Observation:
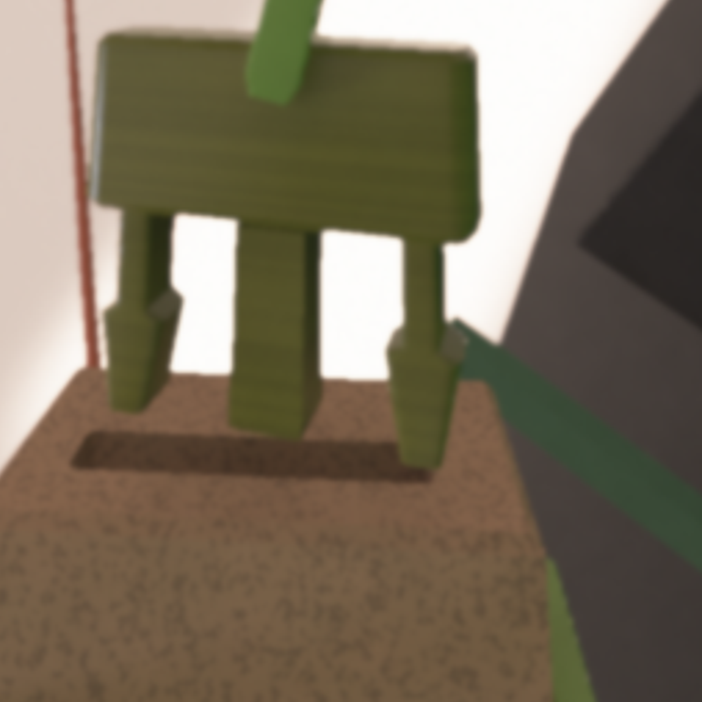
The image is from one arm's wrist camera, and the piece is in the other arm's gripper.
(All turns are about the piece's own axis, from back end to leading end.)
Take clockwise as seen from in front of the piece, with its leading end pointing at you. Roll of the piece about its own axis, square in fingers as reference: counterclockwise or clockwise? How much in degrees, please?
Counterclockwise, 13°
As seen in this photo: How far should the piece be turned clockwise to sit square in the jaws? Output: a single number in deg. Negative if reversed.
-13
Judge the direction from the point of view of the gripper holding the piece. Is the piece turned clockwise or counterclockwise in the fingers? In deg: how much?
Clockwise, 13°
